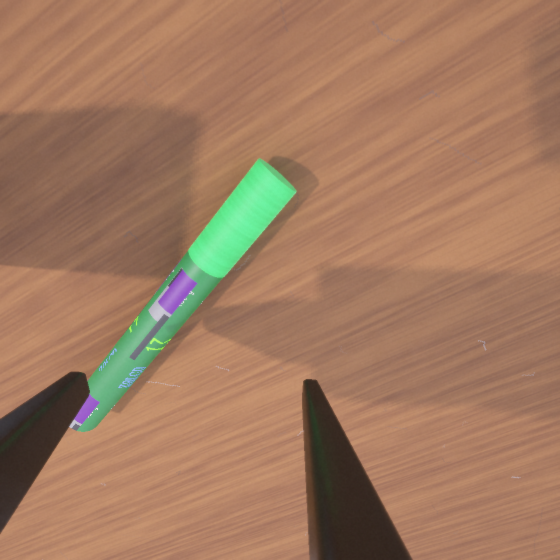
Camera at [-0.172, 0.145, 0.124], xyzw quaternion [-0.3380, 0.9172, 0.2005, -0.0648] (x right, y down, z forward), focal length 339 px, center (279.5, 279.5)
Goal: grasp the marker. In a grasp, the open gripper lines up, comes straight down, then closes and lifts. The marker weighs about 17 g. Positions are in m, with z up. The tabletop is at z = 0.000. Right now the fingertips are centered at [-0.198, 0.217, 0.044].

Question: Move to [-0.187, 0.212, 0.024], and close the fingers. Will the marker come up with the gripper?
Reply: No

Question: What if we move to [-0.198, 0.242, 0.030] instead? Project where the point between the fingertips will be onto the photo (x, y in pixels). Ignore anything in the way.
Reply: [166, 399]

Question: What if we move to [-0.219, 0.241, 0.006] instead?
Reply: [225, 383]

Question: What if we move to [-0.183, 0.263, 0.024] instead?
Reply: [109, 400]

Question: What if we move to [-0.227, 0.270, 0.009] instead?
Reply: [201, 433]

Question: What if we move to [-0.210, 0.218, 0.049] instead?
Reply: [224, 420]

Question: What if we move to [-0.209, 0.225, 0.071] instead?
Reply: [188, 506]
